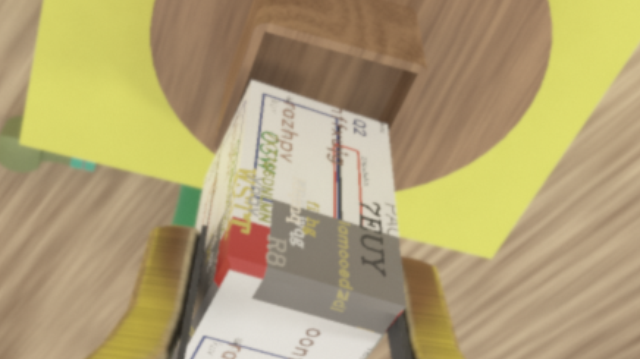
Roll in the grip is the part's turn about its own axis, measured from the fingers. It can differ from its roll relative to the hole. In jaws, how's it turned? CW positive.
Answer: +12°
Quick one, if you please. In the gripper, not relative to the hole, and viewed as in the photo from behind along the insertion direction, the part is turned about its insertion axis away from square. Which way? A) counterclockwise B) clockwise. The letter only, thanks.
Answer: B
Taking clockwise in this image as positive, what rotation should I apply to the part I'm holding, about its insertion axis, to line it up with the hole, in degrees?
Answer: -4°
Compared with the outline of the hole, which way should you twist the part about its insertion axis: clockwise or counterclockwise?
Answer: Twist it counterclockwise.
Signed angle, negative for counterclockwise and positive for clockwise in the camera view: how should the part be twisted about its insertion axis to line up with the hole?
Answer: -4°
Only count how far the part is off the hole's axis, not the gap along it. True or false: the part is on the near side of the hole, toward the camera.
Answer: False
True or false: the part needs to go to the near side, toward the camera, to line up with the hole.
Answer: True
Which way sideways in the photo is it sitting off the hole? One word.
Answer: left
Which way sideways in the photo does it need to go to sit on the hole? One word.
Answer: right
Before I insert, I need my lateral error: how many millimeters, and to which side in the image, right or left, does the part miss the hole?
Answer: 4.1 mm, left
